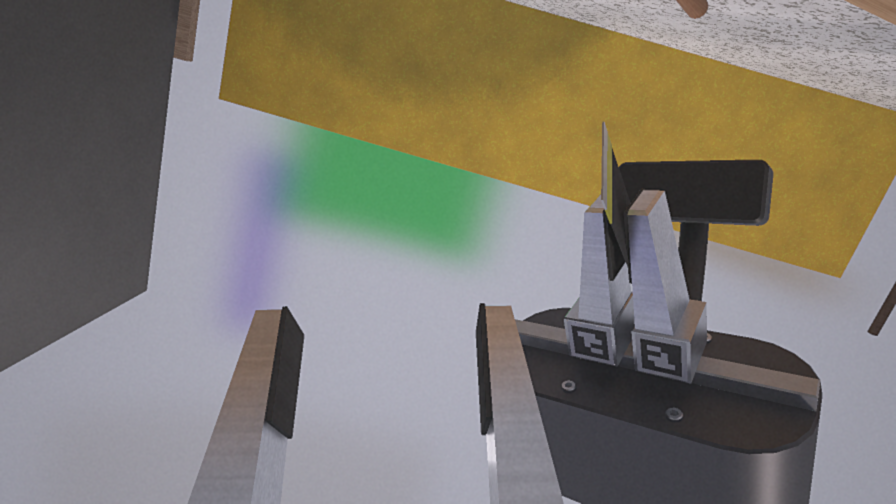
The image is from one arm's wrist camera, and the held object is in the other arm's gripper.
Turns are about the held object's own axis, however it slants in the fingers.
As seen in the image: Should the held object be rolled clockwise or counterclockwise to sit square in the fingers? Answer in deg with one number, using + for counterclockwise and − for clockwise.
-15.2
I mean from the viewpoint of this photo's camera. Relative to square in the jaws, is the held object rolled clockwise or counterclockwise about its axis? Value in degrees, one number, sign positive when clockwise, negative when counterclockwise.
-15.2
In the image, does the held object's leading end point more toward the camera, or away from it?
Toward
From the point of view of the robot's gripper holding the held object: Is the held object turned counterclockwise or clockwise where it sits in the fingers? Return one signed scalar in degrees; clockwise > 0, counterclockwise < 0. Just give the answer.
15.2
